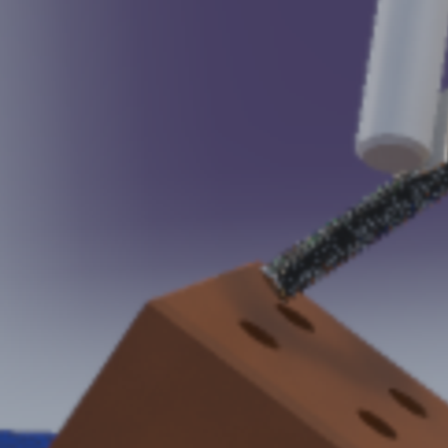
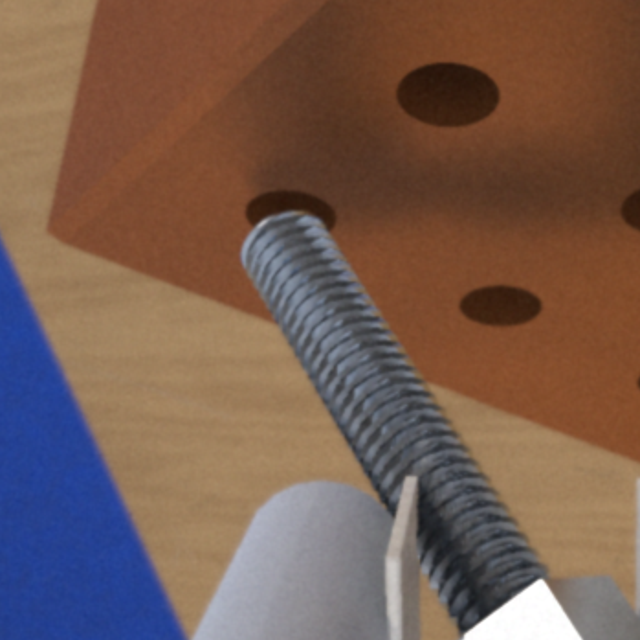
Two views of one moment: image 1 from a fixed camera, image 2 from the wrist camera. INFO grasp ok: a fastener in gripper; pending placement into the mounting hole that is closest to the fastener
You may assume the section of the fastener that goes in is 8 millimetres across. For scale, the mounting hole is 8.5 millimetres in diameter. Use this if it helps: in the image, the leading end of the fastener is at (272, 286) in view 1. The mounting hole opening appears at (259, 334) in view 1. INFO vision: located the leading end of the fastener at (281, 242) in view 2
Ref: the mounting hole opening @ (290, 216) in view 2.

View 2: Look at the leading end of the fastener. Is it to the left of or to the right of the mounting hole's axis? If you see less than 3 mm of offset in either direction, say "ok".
ok
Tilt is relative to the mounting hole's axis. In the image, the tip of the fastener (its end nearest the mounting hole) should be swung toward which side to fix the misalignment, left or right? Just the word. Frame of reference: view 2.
right
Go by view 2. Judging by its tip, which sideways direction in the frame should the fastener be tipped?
Right
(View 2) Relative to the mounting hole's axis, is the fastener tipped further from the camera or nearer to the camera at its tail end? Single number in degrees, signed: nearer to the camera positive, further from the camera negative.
15.2
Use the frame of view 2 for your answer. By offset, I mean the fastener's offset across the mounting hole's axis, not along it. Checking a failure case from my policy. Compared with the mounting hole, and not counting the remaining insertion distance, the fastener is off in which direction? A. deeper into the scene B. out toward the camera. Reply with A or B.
B
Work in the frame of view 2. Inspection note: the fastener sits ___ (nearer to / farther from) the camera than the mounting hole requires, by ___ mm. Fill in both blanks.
Nearer to, 6.4 mm
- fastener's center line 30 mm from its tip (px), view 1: (414, 190)
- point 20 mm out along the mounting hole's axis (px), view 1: (323, 240)
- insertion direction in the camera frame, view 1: [-0.55, 0.78, 0.31]
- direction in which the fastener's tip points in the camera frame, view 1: [-0.82, 0.56, -0.11]
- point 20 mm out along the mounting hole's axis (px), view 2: (269, 411)
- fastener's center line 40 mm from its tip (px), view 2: (512, 615)
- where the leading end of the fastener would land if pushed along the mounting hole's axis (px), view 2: (288, 176)
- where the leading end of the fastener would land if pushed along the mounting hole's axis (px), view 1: (250, 318)
